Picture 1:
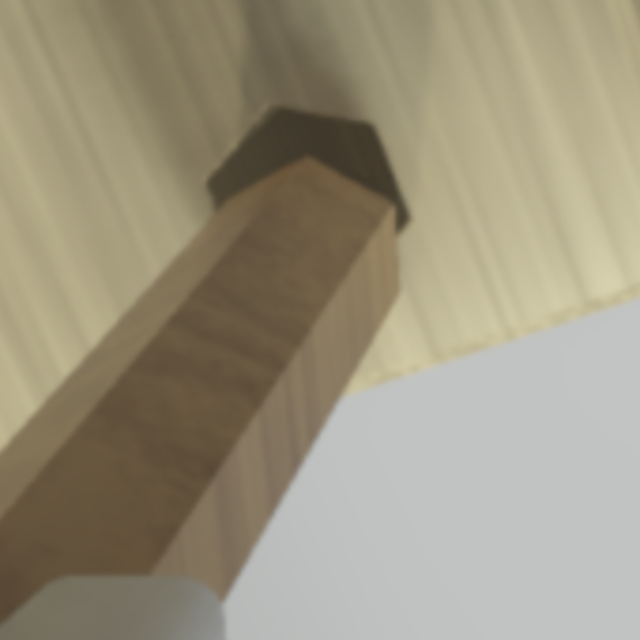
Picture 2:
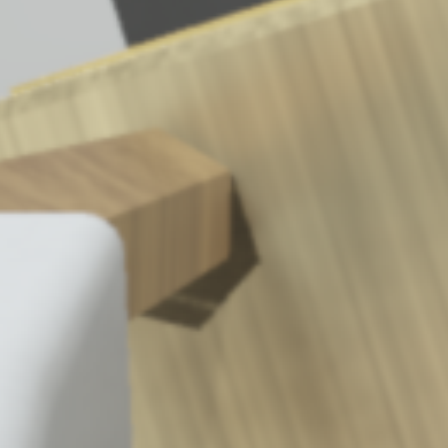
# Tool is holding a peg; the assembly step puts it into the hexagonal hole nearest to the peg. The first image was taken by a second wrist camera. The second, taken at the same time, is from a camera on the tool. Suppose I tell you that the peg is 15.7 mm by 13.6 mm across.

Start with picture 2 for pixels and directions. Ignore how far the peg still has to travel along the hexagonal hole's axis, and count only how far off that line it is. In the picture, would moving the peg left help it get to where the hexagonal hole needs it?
No
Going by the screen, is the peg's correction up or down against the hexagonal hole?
The correction is down on the screen.
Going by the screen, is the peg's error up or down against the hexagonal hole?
The error is up on the screen.
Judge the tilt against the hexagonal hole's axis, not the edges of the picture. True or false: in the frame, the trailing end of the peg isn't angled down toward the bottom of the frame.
True
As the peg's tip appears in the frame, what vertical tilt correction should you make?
Tip tilted up
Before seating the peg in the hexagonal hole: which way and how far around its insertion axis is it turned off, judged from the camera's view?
clockwise 18°
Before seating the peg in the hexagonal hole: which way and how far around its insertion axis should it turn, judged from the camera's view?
counterclockwise 18°
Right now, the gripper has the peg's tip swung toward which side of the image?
Left
